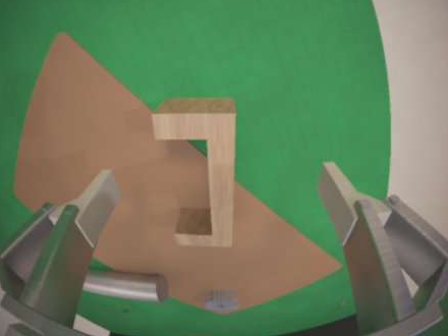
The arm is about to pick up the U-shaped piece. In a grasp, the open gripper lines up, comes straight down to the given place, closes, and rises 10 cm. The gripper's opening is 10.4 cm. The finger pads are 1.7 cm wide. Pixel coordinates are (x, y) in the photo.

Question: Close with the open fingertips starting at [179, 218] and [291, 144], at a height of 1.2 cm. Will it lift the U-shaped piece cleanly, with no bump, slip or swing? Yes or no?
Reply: No
